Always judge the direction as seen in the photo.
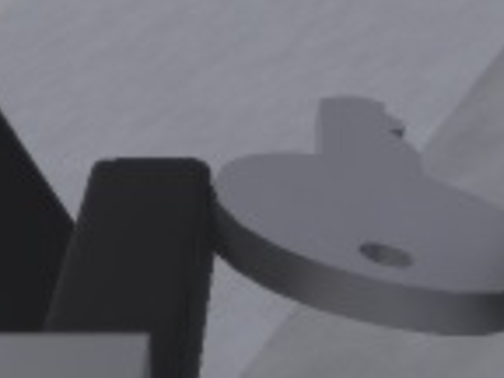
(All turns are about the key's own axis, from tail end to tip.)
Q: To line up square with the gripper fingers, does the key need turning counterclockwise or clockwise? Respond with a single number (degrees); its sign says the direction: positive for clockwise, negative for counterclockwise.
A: -13
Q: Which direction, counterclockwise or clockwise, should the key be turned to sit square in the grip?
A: Counterclockwise
